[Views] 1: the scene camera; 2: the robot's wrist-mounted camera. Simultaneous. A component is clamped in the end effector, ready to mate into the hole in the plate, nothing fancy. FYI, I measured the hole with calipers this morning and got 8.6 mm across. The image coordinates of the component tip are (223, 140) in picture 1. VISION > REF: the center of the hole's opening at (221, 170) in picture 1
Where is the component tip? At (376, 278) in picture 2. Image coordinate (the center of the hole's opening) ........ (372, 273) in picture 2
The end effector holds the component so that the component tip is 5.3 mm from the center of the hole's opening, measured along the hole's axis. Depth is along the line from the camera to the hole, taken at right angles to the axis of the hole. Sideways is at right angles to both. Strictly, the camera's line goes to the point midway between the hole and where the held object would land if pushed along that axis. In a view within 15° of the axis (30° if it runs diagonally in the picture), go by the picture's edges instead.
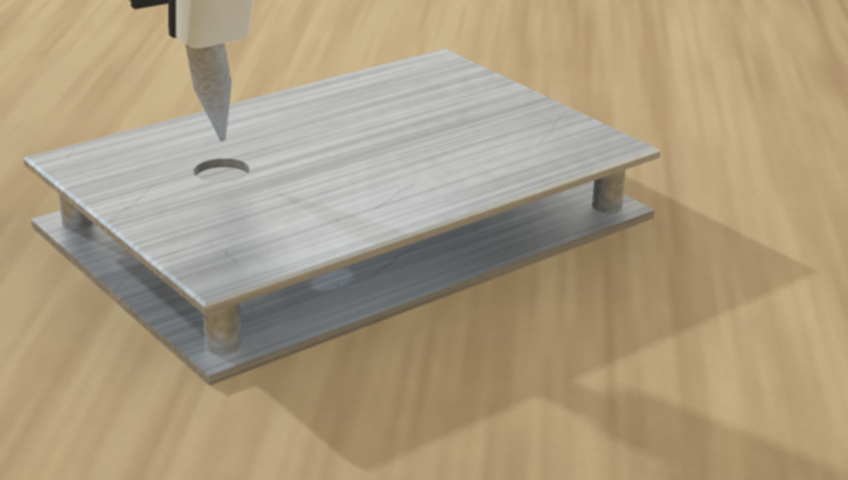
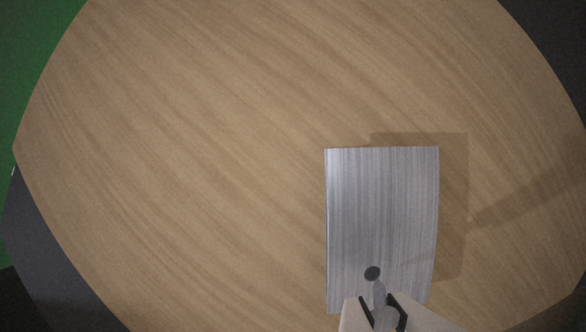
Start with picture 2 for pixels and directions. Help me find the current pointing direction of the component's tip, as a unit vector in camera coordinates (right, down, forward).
[0.22, -0.08, 0.97]
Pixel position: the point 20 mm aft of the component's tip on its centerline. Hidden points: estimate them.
(380, 302)
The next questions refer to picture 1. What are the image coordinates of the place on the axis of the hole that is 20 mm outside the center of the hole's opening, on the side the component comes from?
(215, 47)
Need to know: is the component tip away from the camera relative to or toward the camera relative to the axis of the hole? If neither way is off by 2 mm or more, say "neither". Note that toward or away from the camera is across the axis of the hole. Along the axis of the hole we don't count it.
neither
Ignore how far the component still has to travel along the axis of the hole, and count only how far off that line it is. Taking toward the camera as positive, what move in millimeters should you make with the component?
-0.7 mm
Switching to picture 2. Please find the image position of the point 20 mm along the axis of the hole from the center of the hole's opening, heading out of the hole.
(383, 293)
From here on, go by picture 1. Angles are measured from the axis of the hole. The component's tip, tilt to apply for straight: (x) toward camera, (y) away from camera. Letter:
y
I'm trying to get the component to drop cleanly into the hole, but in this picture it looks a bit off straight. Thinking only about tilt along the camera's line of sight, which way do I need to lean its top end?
Toward the camera
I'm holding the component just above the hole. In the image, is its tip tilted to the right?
Yes
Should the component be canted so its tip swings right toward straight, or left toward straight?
Left
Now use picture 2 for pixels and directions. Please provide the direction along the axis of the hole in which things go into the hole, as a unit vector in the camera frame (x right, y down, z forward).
[0.06, -0.02, 1.00]
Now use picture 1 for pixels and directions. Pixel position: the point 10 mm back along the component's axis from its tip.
(211, 77)
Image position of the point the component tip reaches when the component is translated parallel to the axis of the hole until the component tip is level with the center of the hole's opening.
(224, 172)
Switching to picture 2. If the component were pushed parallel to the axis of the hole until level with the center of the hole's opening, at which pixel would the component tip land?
(374, 273)
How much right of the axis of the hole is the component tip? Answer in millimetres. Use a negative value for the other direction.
0.8
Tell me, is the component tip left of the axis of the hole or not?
No
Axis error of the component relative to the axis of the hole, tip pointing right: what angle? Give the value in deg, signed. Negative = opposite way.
9.6
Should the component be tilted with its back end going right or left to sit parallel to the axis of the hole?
Right
